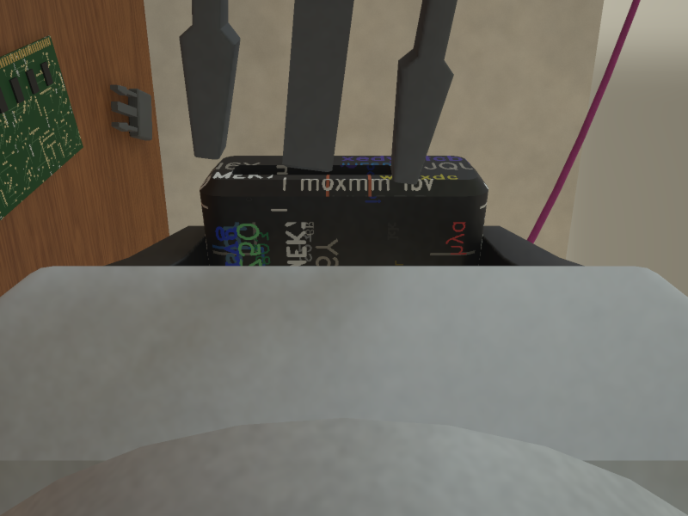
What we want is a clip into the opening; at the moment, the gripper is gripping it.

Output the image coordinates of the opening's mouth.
[313, 169]
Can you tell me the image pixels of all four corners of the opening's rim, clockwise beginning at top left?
[236, 164], [392, 164], [394, 175], [230, 175]
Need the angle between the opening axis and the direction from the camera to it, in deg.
72°
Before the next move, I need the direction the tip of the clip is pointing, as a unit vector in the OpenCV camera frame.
[-0.13, 0.84, 0.53]
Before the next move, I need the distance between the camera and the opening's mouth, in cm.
10.6 cm
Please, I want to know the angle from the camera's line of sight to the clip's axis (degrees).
67°
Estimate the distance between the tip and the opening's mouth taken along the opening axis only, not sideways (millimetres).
12.6 mm
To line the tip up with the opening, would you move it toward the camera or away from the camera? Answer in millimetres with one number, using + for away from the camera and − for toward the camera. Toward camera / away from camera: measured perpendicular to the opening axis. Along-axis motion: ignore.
36.8
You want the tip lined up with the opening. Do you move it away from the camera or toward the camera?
Away
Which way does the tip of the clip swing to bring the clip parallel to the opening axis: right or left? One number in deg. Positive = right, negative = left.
7
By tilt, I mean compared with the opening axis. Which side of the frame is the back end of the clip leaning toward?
Right
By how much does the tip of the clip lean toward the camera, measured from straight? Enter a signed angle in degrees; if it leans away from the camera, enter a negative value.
-6°
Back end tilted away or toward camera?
toward
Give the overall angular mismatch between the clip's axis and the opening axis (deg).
9°
